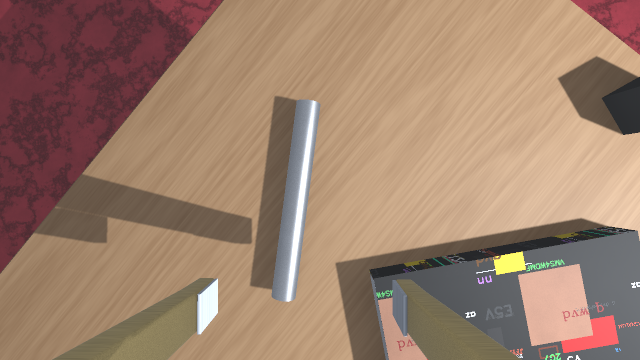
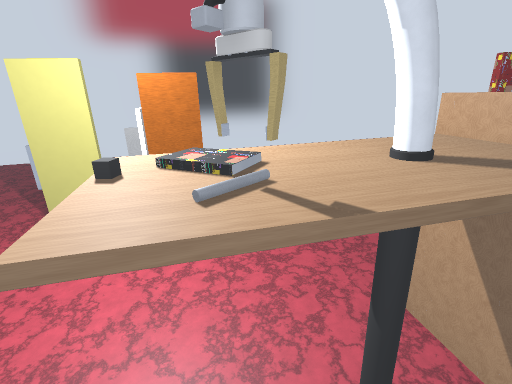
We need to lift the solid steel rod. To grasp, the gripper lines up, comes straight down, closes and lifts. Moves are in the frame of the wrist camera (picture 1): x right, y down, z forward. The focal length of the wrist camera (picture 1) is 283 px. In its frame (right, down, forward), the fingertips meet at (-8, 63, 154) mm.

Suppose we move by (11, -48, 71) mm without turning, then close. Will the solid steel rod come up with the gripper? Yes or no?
Yes

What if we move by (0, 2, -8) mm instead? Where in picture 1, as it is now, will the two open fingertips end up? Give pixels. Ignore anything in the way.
(212, 306) and (396, 308)

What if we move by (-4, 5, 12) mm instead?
(218, 295) and (379, 296)

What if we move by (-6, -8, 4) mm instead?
(210, 277) and (379, 278)

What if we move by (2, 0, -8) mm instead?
(215, 301) and (399, 303)

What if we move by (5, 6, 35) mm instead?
(244, 283) and (386, 284)

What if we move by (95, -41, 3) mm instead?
(390, 219) and (563, 220)

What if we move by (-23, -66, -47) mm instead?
(114, 171) and (363, 172)

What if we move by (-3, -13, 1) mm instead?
(213, 270) and (386, 271)
